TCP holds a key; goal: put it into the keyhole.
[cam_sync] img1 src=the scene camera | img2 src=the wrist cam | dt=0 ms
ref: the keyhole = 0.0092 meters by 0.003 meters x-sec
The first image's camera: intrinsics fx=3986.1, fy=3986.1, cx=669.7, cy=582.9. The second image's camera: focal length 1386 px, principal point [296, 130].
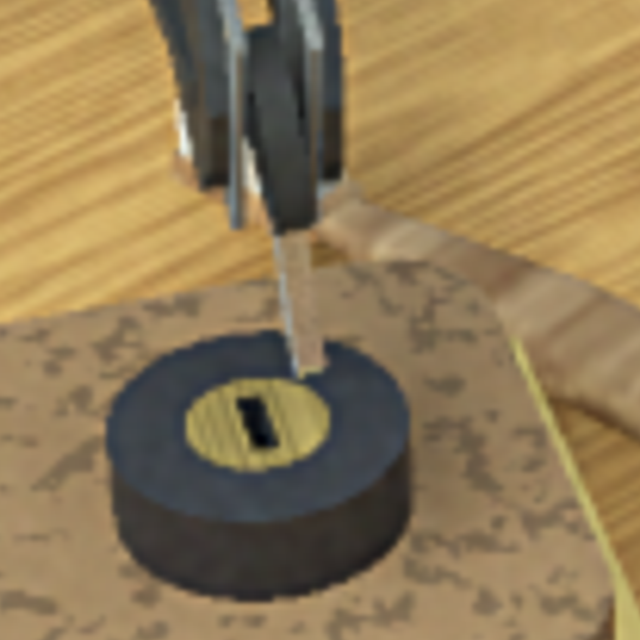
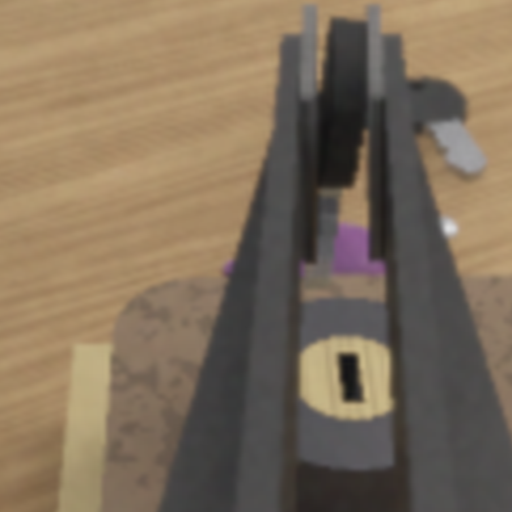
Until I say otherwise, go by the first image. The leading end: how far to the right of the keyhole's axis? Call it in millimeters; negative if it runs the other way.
5.6

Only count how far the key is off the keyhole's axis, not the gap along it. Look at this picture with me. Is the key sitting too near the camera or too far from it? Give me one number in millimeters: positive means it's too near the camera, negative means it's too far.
+5.1 mm

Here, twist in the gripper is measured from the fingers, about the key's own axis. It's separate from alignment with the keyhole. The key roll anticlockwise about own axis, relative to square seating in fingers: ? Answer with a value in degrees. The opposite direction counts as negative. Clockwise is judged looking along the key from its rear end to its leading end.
2
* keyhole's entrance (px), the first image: [257, 423]
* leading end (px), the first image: [307, 365]
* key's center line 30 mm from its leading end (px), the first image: [271, 116]
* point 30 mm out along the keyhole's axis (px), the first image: [237, 186]
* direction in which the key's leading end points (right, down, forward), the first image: [0.06, 0.76, 0.65]
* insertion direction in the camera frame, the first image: [0.00, 0.75, 0.66]
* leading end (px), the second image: [315, 282]
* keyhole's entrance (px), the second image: [350, 376]
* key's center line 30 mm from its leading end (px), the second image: [342, 93]
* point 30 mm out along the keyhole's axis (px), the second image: [366, 194]
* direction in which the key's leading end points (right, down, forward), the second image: [-0.10, 0.80, 0.59]
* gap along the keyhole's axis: 11.1 mm
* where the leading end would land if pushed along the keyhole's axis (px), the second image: [311, 345]
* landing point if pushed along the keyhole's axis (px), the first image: [313, 450]
